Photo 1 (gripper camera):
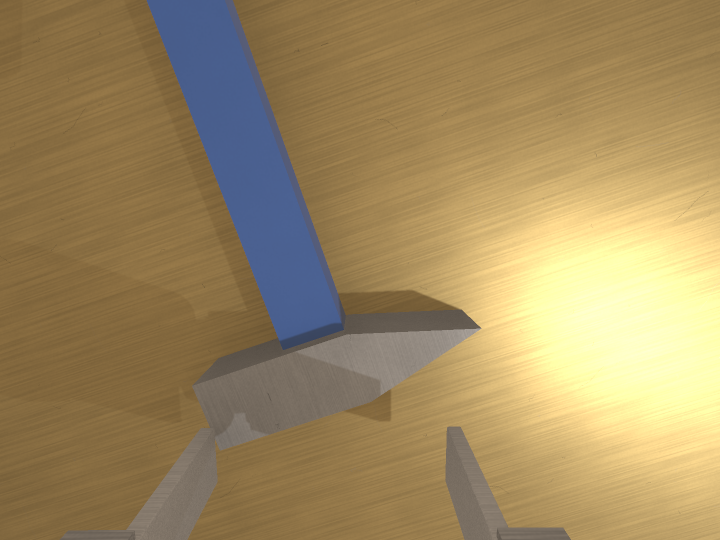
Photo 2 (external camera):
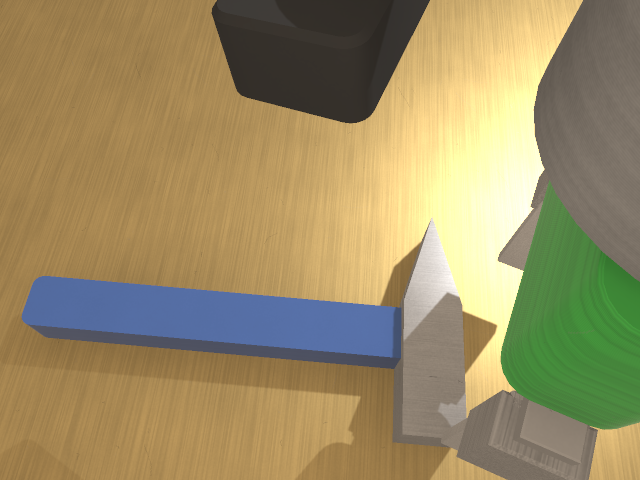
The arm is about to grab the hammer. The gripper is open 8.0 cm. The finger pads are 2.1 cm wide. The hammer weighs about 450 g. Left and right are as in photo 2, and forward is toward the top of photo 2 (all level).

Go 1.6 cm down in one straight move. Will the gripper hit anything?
Yes
